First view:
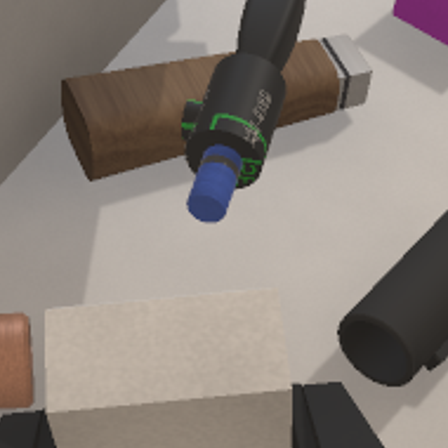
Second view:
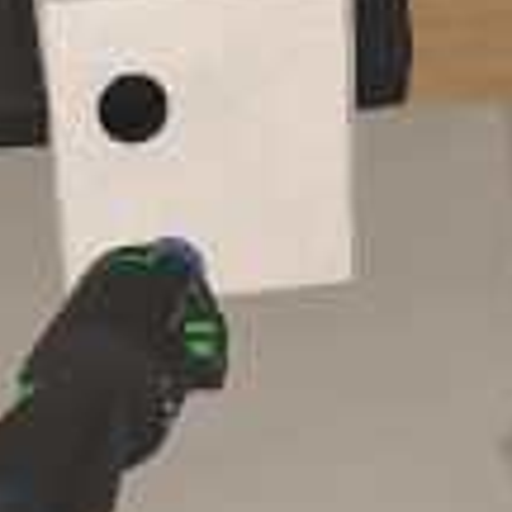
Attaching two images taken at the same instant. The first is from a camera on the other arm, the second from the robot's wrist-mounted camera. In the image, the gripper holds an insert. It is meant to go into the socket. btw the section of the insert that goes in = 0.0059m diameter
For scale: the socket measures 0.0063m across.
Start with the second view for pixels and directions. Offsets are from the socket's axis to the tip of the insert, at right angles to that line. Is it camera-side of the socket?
No.
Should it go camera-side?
Yes.
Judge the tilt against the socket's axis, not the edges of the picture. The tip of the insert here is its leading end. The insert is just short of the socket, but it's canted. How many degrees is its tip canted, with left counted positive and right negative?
-19°
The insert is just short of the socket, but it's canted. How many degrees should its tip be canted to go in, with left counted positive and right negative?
+19°
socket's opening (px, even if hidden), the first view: (220, 336)
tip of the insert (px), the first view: (205, 209)
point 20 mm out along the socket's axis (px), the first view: (207, 220)
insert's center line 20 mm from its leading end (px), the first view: (239, 113)
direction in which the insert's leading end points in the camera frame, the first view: [-0.25, 0.83, -0.51]
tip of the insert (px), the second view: (171, 269)
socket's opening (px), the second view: (133, 108)
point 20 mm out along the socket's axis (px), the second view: (157, 176)
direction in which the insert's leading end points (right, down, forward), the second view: [0.25, -0.52, 0.82]
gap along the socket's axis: 27.3 mm
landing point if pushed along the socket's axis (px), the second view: (136, 168)
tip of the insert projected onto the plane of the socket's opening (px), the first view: (222, 362)
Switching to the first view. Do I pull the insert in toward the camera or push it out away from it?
Pull it in toward the camera, 5.6 mm.
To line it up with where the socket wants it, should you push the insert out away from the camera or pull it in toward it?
Pull in
